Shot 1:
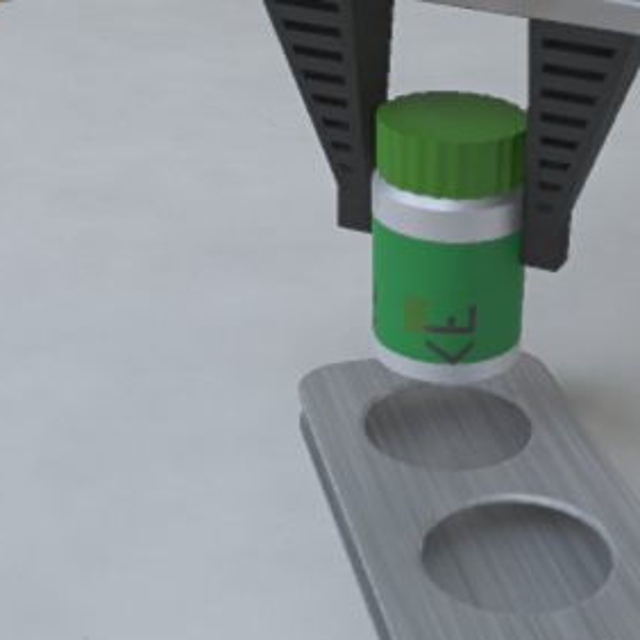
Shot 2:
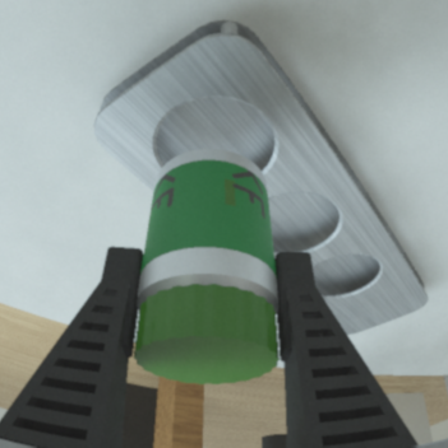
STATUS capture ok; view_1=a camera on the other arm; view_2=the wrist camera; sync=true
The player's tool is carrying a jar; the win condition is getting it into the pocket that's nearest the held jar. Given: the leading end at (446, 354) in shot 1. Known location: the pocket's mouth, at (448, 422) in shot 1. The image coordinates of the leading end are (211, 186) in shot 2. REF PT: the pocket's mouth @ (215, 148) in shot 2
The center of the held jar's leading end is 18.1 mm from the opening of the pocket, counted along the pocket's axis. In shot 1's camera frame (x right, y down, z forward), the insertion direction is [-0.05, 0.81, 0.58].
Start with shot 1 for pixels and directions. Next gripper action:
It's lined up and straight, so slide it straight in.
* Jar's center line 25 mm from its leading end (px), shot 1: (449, 254)
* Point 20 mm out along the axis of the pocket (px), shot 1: (451, 348)
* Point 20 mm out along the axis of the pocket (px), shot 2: (214, 191)
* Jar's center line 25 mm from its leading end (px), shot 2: (209, 253)
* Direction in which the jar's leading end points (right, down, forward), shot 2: [0.01, -0.63, 0.77]
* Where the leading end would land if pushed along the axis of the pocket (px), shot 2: (212, 148)
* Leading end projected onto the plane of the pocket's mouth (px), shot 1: (444, 421)
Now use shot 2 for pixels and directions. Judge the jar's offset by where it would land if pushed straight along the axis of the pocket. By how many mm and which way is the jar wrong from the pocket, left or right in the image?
1.1 mm left
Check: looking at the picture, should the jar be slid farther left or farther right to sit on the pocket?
Farther right
